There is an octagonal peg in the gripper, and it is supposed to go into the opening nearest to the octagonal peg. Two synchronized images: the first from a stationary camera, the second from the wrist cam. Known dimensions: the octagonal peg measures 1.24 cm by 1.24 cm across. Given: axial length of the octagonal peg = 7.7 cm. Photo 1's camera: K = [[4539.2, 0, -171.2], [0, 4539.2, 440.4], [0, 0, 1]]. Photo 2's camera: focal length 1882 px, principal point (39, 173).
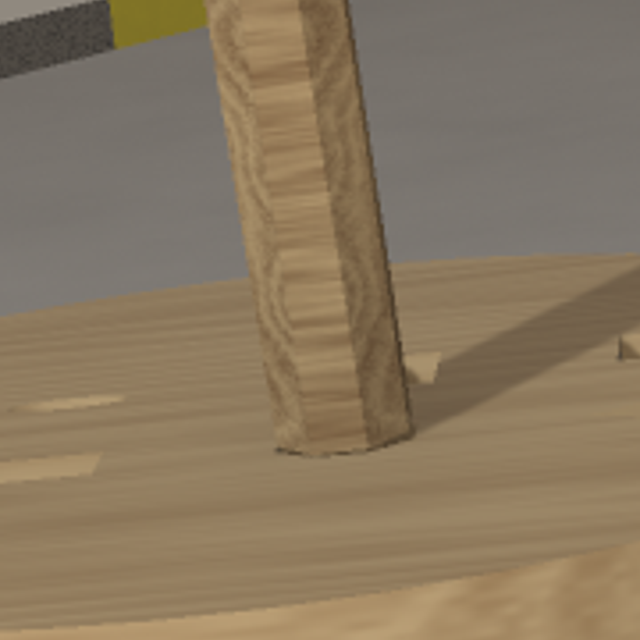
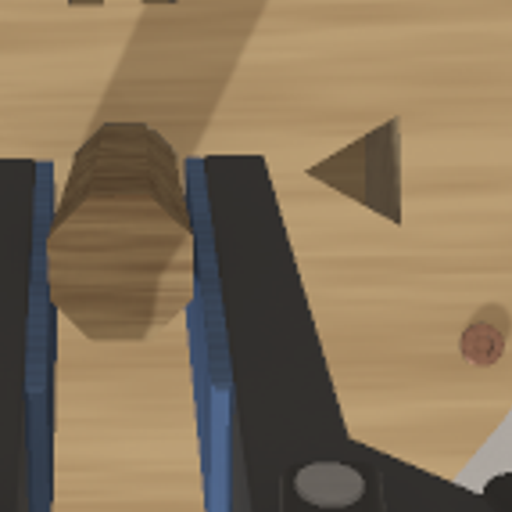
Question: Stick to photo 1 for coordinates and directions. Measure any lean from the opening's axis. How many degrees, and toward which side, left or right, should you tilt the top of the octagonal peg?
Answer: 1.9 degrees, right
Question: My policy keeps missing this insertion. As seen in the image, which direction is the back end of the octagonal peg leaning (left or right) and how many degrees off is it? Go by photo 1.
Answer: Left, 1.9 degrees
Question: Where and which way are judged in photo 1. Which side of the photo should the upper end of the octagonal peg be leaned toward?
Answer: The right.
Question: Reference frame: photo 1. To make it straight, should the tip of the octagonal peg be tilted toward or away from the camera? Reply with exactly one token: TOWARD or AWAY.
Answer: TOWARD
